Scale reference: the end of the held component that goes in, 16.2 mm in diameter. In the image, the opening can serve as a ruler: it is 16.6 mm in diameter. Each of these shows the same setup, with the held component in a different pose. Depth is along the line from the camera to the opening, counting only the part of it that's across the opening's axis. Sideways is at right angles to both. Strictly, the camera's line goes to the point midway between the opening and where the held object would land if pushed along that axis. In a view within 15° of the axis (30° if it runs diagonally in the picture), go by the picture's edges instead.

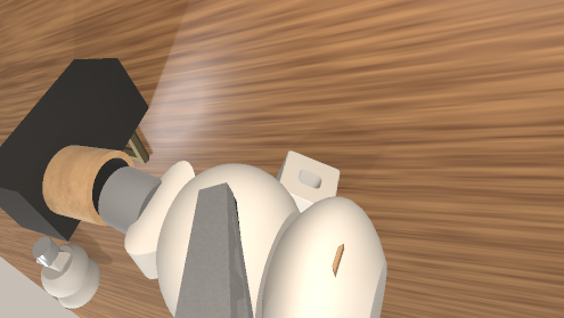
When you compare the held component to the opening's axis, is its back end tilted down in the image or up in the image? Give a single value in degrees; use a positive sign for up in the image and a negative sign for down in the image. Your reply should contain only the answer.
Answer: -10

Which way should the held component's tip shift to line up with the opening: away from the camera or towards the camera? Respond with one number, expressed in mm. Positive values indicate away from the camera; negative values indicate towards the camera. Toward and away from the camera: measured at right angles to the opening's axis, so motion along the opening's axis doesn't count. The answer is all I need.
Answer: 0.8
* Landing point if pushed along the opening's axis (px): (110, 192)

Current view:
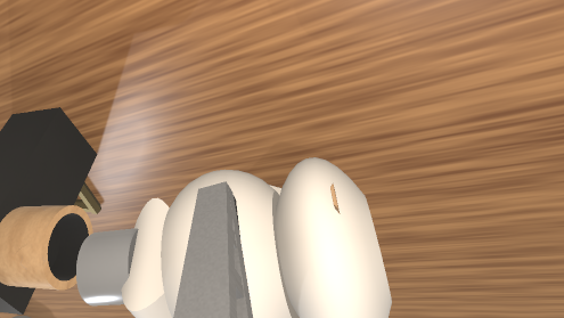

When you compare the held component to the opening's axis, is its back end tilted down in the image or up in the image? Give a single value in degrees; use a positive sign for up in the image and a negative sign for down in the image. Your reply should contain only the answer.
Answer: 6

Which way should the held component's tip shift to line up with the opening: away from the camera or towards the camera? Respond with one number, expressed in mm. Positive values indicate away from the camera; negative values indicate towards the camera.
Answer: 2.7
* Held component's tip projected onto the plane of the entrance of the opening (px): (59, 266)

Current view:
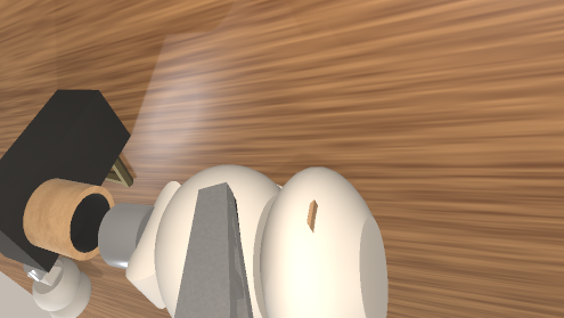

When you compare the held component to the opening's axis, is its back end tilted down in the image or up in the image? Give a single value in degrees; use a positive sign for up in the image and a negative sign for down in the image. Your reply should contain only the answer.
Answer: 4

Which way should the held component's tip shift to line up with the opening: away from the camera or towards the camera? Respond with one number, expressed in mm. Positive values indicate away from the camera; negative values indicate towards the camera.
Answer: 1.2
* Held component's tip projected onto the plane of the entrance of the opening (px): (87, 225)

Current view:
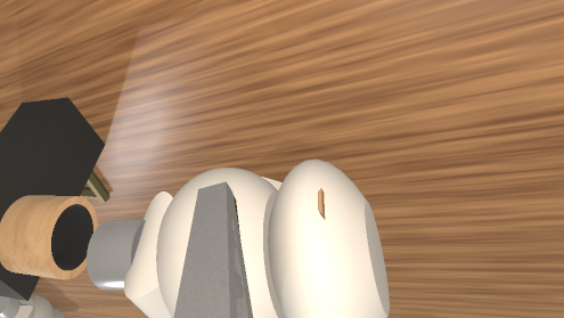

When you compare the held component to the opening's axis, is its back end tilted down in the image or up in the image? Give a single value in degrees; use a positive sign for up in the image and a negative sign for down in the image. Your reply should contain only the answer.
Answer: 4

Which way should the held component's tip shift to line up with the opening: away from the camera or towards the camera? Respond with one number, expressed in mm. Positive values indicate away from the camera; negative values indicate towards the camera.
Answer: -3.3
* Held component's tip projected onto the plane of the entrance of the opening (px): (78, 251)

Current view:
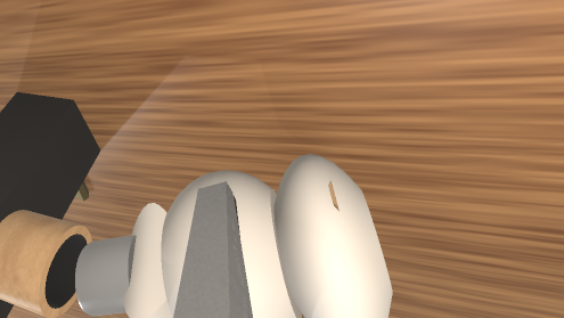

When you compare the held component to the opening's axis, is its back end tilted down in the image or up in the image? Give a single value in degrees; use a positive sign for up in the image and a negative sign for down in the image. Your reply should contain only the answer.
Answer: 19

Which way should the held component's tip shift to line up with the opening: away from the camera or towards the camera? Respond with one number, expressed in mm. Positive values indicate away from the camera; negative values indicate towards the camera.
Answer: -3.3
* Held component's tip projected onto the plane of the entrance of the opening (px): (74, 271)

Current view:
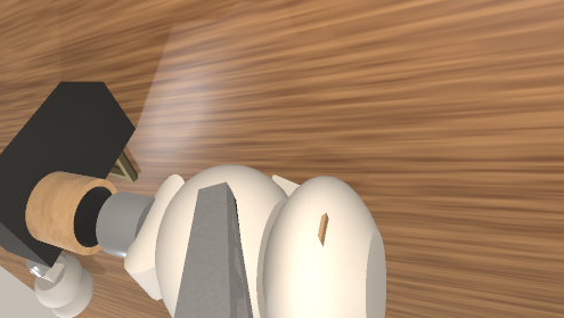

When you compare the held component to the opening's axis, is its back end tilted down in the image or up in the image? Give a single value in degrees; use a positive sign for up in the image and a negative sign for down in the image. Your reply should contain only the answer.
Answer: 0

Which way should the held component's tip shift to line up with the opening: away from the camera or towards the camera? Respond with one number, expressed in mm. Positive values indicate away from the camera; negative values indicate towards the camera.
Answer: 0.0
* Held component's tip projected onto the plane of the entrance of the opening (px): (95, 216)

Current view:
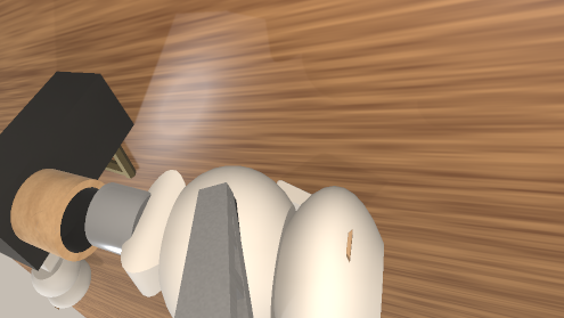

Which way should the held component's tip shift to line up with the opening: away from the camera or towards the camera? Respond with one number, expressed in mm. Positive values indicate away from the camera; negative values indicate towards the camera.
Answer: -1.2
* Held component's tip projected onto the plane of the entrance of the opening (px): (92, 209)

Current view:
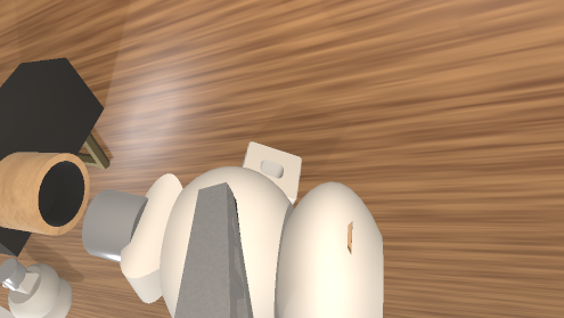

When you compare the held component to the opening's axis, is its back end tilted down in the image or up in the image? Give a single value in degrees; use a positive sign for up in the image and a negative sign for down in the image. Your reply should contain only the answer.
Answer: -5

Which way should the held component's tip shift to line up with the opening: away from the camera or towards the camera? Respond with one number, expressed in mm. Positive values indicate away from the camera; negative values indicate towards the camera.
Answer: -6.8
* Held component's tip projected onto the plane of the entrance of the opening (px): (76, 217)
